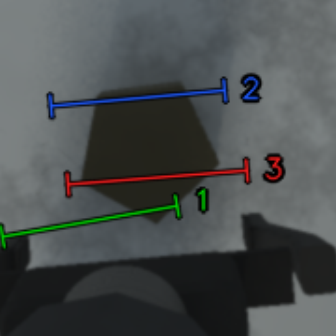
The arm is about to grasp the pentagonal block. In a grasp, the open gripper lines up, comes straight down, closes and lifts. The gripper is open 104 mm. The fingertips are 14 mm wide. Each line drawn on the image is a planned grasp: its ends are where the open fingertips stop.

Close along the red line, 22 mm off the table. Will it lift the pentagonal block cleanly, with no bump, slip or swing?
Yes.
